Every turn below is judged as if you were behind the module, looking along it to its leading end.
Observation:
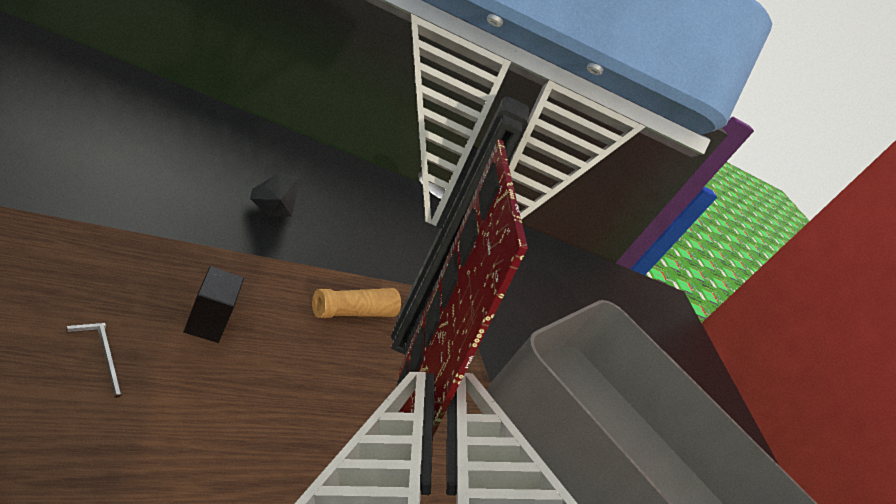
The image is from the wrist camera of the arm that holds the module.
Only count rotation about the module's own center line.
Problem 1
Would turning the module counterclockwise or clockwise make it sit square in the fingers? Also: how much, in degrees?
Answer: 19° counterclockwise

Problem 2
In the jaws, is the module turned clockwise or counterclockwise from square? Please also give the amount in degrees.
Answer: 19° clockwise

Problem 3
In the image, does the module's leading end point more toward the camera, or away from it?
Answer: away
